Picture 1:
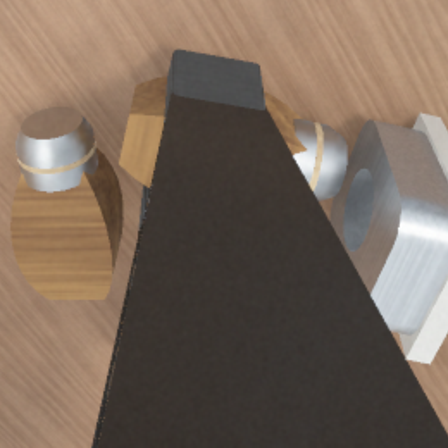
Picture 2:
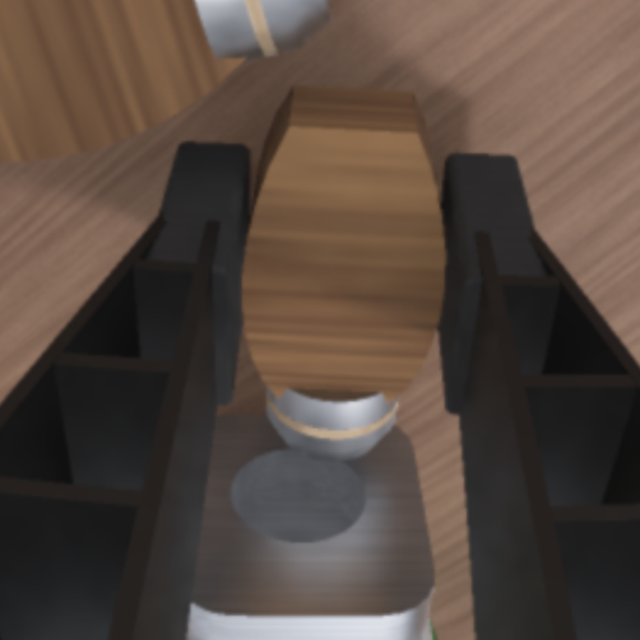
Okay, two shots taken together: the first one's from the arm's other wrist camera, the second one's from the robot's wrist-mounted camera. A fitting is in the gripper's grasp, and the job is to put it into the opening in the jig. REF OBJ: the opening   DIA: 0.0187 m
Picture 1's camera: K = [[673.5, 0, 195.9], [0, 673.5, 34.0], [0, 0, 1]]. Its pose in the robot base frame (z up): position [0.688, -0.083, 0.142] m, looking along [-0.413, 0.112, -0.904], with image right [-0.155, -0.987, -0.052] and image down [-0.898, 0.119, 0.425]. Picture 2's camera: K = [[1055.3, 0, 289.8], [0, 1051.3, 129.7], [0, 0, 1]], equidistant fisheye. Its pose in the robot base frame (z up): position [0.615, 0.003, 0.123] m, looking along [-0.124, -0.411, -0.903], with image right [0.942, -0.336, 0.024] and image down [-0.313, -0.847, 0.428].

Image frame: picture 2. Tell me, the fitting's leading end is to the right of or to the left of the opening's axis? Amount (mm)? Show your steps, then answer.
Tip at (329, 426), opening at (298, 493)
Gap along the axis ≈ 5.3 mm
Pushed straight in, it lands at (327, 453)
Its miss has a component of 25.7 px right
Scale that way ≈ 7.08 px/mm
Offset = 25.7 / 7.08 = 3.6 mm
So: right, 3.6 mm
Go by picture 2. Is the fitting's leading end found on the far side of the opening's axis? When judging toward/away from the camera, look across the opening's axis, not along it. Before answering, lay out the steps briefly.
Picture 2: tip at (329, 426), opening at (298, 493)
Picture 1: tip at (336, 166), opening at (357, 209)
Let g be the gap along the axis, d the offset away from picture 2's camera, and s the offset to the right in picture 2
s ≈ 3.6 mm
In picture 2 it looks 9.9 mm out along the axis: 0.71 g + 0.71 d - 0.01 s = 9.9
In picture 1 it looks 6.3 mm out along the axis: 0.95 g + 0.24 d - 0.22 s = 6.3
Solving: g = 5.3 mm, d = 8.7 mm
So: yes
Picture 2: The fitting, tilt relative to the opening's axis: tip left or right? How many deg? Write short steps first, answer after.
Tip at (329, 426)
50 mm back along its center line: (353, 109)
If it were straight, that would be at (356, 104)
The difference has a component of 2.7 px left
At about 8.54 px/mm, that's 2.7 / 8.54 = 0.3 mm
Its tail end leans asin(0.3 / 50) = 0° that way
So: 0°
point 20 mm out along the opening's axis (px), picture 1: (272, 190)
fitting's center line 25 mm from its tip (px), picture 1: (233, 145)
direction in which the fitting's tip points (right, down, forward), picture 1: [0.98, 0.21, 0.07]
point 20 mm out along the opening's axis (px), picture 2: (306, 383)
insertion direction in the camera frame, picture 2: [-0.04, 0.90, 0.43]
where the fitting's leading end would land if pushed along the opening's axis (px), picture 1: (358, 171)
